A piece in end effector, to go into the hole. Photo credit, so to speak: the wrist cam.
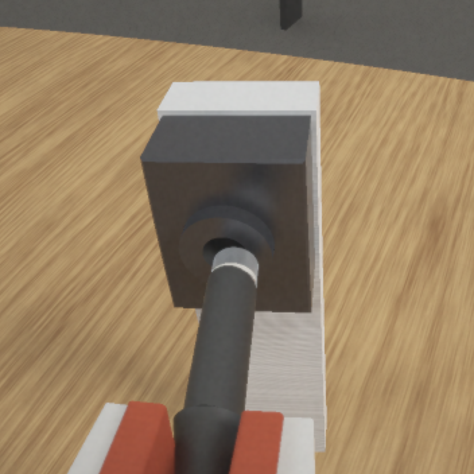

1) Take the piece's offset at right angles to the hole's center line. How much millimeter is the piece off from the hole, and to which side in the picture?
2.6 mm to the right
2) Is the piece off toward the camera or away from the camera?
toward the camera
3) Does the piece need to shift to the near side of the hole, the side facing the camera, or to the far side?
far
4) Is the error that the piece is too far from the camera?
No
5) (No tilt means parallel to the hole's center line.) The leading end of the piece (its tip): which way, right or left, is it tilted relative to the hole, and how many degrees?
Left, 2°
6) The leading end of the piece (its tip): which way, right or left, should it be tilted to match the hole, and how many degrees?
Right, 2°
